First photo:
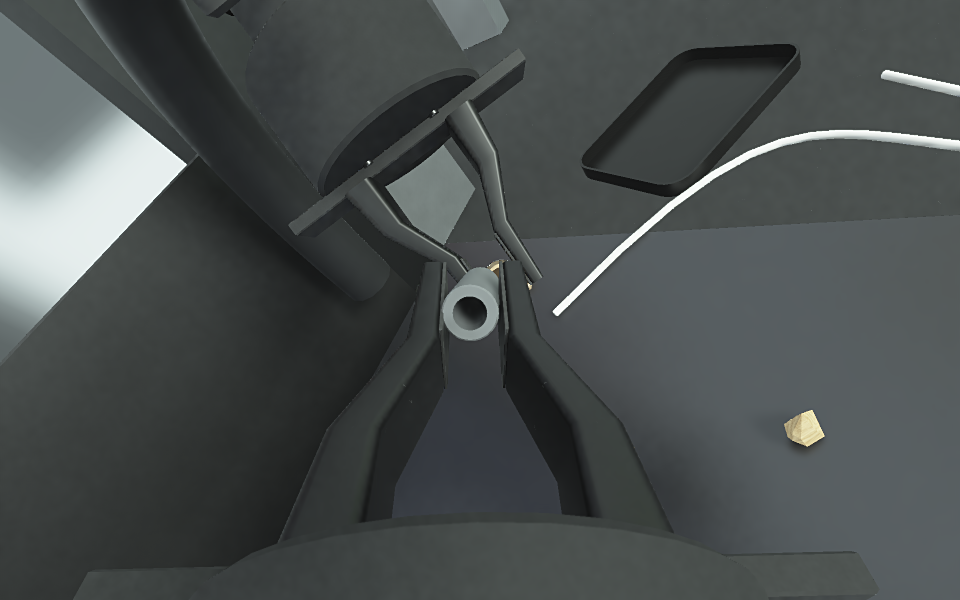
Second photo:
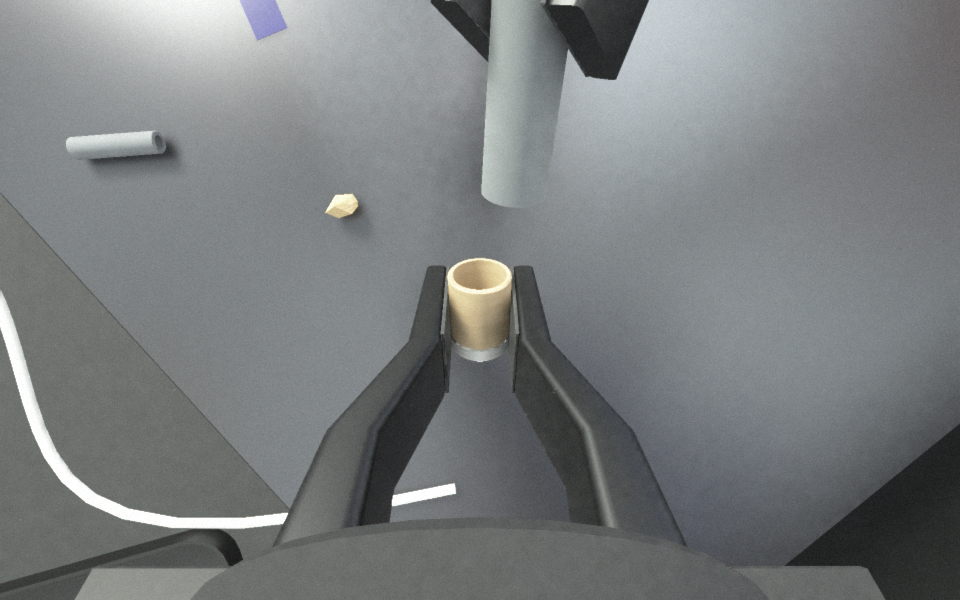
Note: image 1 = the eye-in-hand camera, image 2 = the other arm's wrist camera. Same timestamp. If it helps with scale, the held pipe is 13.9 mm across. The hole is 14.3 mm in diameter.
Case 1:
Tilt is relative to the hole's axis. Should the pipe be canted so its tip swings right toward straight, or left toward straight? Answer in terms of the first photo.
Left

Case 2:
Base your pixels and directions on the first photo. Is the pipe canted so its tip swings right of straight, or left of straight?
Right

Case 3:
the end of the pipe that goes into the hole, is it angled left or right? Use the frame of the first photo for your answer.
right

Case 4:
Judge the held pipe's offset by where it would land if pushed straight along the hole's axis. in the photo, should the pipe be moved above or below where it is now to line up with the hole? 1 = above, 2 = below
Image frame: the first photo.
2

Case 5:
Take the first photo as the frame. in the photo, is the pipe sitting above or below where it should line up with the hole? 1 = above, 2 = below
1

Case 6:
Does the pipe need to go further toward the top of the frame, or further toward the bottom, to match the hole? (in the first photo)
Further toward the bottom

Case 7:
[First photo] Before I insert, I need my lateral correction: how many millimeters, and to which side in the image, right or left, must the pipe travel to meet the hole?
10.5 mm, right
